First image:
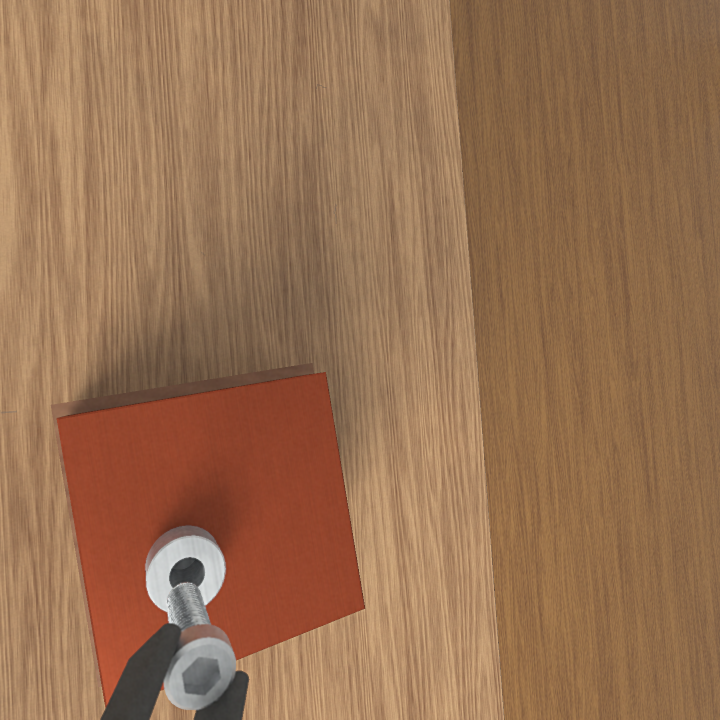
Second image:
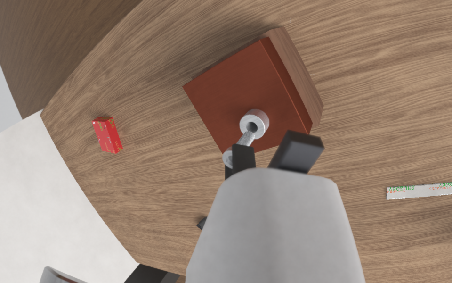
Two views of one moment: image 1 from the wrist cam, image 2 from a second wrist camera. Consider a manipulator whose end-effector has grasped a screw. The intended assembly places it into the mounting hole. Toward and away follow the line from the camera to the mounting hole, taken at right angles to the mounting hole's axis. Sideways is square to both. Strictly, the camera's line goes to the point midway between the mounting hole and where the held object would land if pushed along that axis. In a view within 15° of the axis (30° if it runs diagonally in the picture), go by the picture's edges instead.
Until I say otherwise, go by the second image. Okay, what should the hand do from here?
Tilt the screw's rear end 2 deg to the far side, pivoting on its tip. Shift the screw 2 mm left. Then push it straight in.
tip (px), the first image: (183,598)
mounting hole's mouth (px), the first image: (187,574)
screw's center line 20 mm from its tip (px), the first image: (193,640)
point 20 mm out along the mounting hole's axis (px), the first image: (195,604)
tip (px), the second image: (249,135)
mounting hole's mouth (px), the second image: (251,127)
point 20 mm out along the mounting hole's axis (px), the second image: (241,140)
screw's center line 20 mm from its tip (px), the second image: (239,150)
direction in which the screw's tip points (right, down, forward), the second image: [0.39, -0.45, 0.80]
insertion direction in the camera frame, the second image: [0.43, -0.47, 0.77]
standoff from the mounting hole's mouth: 11 mm
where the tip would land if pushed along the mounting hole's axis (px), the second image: (254,129)
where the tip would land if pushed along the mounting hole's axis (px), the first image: (180,582)
